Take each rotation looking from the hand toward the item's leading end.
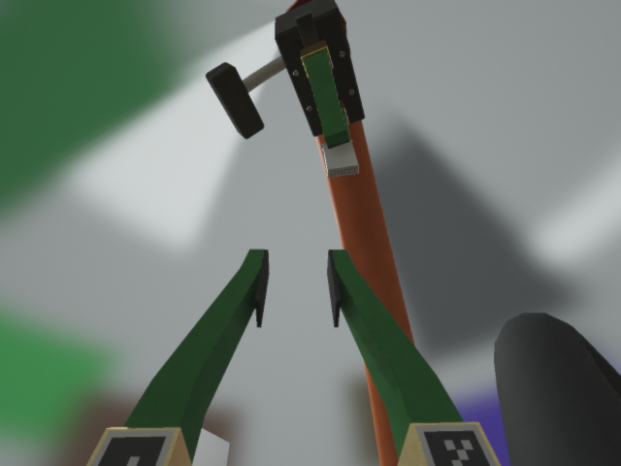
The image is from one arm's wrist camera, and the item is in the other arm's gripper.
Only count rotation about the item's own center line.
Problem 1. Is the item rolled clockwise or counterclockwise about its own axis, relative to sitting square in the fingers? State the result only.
counterclockwise
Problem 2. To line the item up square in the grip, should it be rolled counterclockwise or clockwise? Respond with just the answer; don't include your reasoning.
clockwise
